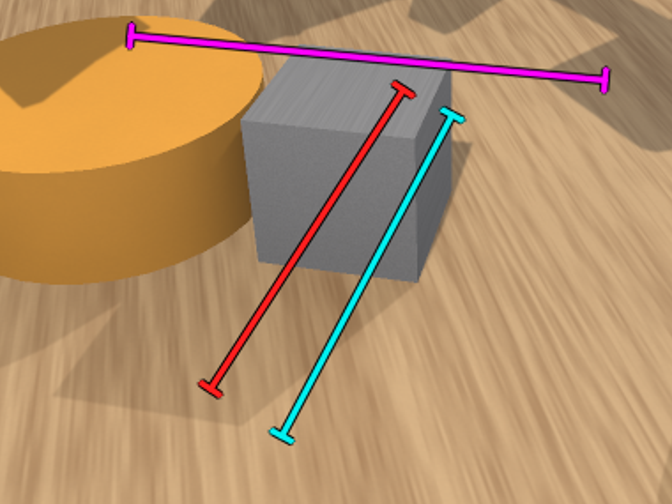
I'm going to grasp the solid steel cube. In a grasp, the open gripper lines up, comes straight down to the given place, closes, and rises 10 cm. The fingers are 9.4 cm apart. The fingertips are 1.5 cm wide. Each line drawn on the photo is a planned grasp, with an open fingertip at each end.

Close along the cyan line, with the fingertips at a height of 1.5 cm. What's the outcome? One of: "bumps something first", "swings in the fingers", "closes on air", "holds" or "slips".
holds
